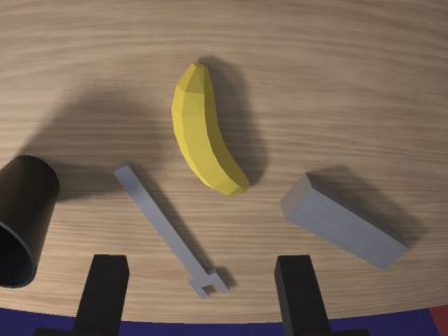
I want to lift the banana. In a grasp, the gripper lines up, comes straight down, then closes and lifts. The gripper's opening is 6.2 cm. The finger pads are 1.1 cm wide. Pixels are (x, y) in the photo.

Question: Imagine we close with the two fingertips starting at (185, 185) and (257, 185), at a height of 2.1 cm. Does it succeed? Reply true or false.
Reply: false
